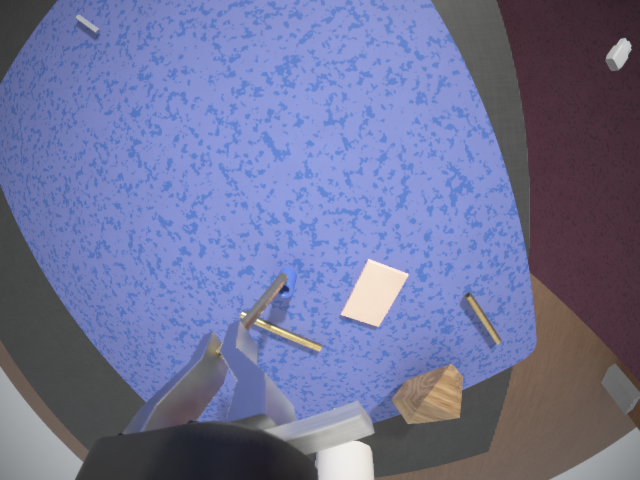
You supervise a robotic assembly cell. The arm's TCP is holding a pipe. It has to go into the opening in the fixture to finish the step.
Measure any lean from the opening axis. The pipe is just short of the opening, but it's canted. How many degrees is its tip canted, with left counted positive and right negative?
-15°
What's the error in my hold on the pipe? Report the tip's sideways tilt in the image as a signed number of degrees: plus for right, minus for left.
15°
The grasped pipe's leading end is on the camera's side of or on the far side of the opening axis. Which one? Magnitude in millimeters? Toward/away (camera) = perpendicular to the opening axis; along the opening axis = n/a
camera's side, 10.4 mm
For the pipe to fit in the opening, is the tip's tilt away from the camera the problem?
No
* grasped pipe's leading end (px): (283, 276)
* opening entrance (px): (283, 290)
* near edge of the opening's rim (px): (284, 285)
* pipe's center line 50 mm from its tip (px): (241, 330)
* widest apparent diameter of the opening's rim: 11 px
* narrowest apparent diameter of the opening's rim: 9 px
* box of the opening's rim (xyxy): [278, 285, 288, 294]
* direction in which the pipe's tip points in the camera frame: [0.36, -0.47, 0.81]
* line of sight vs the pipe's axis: 46°
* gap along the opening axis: 1.3 mm
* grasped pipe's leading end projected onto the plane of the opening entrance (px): (284, 275)
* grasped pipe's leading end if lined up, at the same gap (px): (283, 291)
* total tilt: 21°
